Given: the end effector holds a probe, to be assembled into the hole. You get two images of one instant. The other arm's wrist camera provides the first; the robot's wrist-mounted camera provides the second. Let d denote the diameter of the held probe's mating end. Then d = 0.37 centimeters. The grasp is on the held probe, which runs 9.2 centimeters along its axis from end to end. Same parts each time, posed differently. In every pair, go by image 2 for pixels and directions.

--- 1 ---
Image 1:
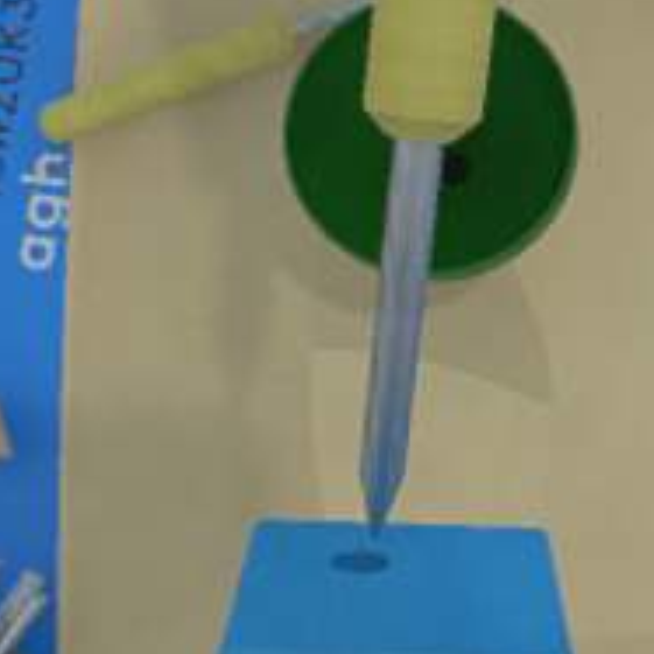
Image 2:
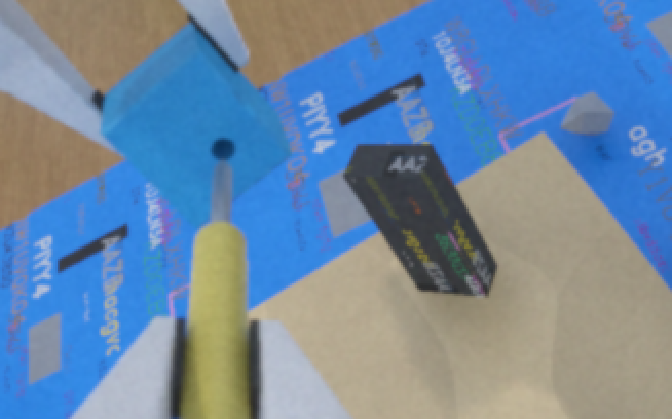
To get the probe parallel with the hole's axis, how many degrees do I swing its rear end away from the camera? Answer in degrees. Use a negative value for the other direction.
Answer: -0.8
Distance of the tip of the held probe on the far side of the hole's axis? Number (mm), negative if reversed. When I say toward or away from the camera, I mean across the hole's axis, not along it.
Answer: +1.6
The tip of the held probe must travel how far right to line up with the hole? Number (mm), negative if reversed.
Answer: +0.4
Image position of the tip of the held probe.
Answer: x=223, y=160

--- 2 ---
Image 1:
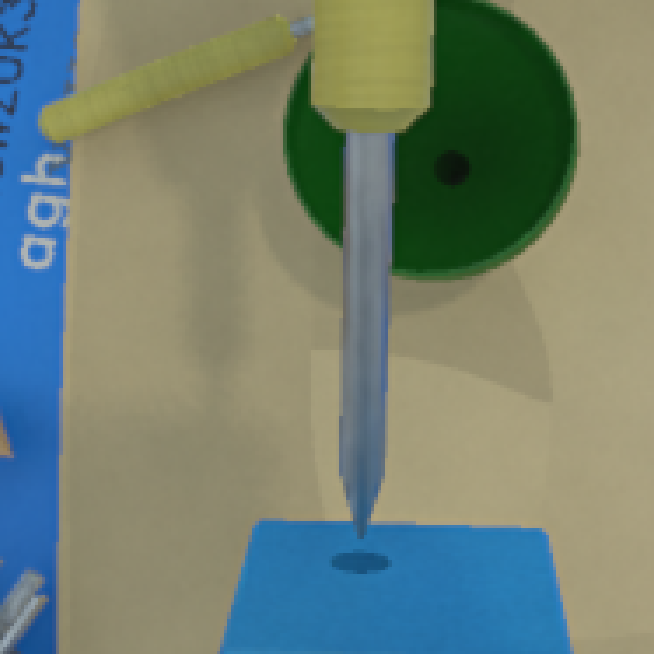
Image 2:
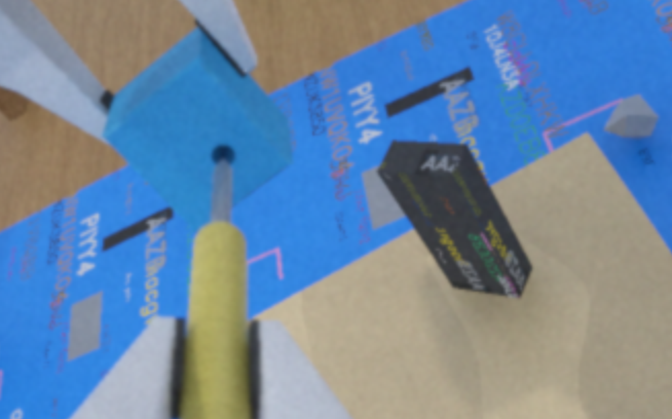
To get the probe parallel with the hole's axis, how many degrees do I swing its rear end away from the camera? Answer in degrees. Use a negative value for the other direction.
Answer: 0.0
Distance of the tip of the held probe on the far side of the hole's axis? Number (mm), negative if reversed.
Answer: 0.0
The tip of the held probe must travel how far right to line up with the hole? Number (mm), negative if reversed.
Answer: 0.0
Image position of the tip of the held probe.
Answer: x=223, y=160

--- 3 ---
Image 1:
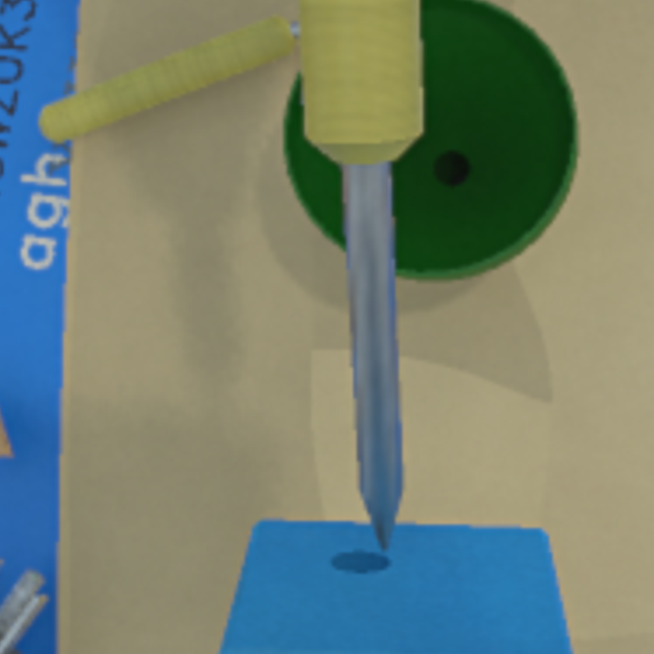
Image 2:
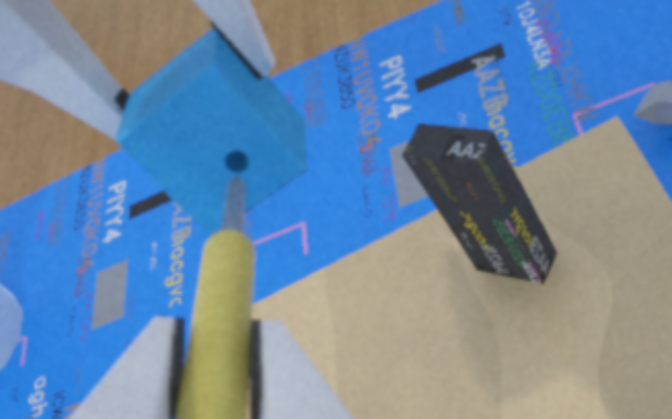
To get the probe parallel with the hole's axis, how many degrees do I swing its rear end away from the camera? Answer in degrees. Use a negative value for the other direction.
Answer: +6.0
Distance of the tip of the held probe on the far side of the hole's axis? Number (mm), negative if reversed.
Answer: +3.3
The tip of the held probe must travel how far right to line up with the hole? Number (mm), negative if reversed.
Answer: -0.4
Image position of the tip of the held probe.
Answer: x=237, y=176

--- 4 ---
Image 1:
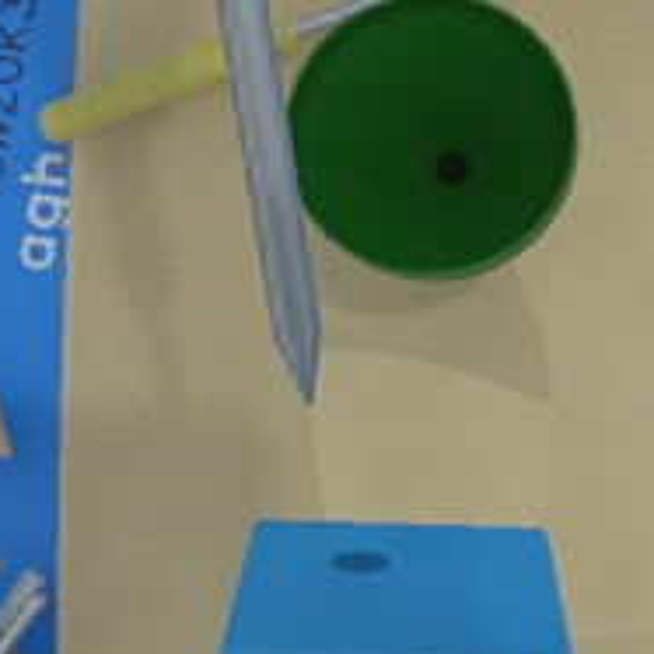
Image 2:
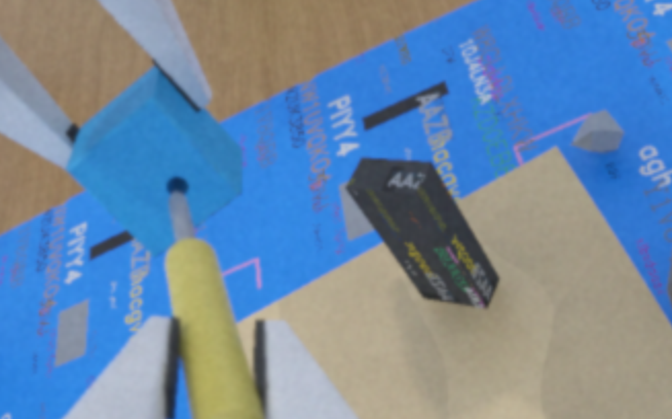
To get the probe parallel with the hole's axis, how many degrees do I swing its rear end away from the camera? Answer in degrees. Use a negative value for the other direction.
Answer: +7.2
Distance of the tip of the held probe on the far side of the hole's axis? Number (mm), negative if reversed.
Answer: -5.8
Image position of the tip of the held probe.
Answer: x=175, y=192
